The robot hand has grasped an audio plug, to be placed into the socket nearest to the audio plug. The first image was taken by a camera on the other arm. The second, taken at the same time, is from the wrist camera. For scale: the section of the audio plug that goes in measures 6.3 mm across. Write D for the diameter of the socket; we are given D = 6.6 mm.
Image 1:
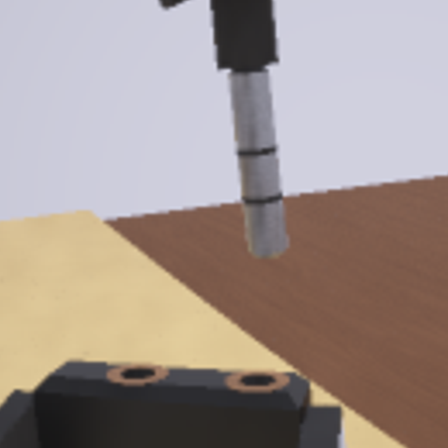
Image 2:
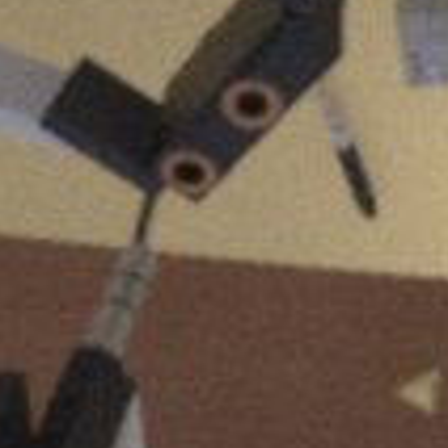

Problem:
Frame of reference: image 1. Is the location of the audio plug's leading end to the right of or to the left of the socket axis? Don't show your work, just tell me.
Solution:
right

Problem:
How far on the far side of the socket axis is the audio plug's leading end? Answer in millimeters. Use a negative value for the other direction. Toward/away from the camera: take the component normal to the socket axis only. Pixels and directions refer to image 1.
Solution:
-5.1

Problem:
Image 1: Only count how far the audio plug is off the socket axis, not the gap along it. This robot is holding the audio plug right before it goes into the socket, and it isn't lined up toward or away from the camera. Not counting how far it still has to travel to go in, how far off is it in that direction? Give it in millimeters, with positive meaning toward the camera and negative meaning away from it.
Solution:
+5.1 mm

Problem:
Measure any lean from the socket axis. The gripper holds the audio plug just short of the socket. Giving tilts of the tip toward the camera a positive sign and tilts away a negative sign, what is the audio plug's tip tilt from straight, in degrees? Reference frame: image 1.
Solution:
-7°

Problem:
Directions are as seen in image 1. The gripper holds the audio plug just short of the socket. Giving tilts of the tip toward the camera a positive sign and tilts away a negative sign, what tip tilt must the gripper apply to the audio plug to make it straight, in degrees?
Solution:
+7°

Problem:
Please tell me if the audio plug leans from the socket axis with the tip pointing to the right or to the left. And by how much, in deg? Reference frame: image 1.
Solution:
6° right

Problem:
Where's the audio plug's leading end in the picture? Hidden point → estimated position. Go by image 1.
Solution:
(269, 254)

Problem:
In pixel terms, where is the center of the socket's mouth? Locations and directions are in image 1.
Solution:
(257, 380)

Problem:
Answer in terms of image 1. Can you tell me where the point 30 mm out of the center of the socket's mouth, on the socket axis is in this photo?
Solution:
(252, 207)

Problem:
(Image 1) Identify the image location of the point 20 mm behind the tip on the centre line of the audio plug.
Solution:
(254, 130)

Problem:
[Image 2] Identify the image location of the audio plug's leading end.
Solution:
(141, 254)

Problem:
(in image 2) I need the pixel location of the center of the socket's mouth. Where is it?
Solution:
(188, 173)

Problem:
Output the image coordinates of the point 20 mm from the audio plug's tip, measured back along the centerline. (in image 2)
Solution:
(112, 325)

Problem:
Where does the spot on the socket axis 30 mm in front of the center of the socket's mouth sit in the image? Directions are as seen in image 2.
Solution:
(165, 283)

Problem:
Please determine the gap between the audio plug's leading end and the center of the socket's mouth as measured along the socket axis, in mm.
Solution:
23.0

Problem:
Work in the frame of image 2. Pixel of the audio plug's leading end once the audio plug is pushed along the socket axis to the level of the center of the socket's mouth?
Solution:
(161, 172)

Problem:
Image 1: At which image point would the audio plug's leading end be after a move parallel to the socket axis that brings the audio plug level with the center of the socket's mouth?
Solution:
(272, 390)

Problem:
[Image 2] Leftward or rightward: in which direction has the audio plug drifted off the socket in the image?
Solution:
Leftward

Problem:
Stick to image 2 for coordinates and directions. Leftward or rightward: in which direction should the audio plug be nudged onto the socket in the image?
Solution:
Rightward
